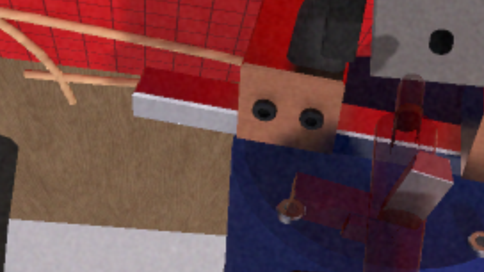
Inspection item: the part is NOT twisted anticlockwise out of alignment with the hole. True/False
True

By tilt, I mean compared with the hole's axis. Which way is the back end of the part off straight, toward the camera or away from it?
Away from the camera, by 4°.

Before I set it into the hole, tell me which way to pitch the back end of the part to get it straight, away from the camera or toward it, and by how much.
Toward the camera by 4°

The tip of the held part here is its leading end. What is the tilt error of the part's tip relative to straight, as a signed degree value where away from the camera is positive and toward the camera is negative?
-4°

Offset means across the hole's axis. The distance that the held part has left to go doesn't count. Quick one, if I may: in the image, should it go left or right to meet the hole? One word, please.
right

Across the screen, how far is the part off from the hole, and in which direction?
3.5 mm to the left

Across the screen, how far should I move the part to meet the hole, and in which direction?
3.5 mm to the right
